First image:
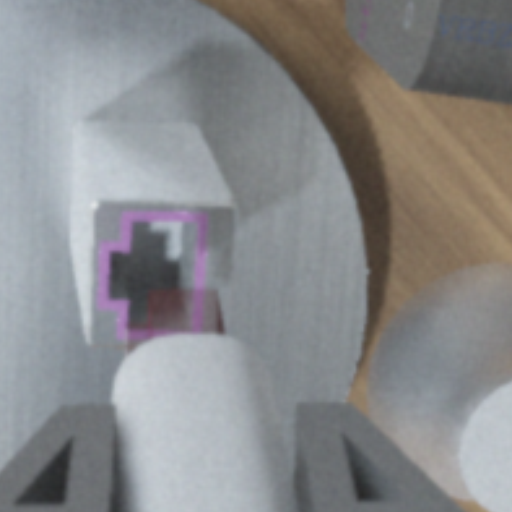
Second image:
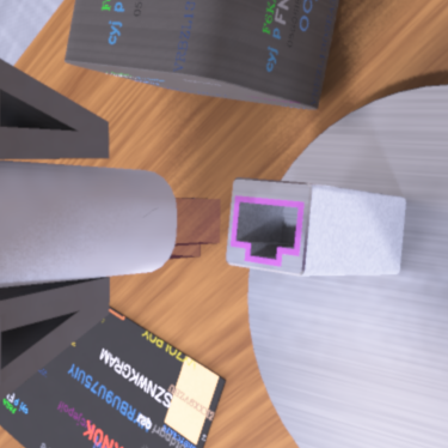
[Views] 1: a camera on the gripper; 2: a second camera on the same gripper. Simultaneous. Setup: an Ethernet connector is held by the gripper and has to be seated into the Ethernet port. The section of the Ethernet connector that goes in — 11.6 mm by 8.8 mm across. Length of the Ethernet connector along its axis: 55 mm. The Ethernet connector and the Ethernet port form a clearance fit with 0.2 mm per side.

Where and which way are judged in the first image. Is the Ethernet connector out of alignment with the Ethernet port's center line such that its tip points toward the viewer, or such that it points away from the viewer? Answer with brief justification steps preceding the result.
Tip at (182, 343)
30 mm back along its center line: (202, 498)
If it were straight, that would be at (219, 464)
The difference has a component of 28.2 px away from the viewer
At about 11.2 px/mm, that's 28.2 / 11.2 = 2.5 mm
Its rear end leans asin(2.5 / 30) = 5° that way, so its tip points toward the viewer
So: toward
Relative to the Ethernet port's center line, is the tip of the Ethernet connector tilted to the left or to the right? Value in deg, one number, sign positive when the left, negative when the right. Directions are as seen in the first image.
-4
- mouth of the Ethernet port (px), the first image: (162, 276)
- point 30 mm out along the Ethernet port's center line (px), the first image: (191, 372)
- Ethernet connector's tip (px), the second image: (188, 219)
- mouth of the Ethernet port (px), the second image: (266, 224)
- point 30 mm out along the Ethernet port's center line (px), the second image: (154, 217)
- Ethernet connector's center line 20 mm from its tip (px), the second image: (108, 220)
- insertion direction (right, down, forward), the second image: [0.66, 0.09, 0.74]
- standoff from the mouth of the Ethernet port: 21.9 mm
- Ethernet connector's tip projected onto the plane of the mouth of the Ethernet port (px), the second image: (266, 224)
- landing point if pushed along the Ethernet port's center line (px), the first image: (161, 276)
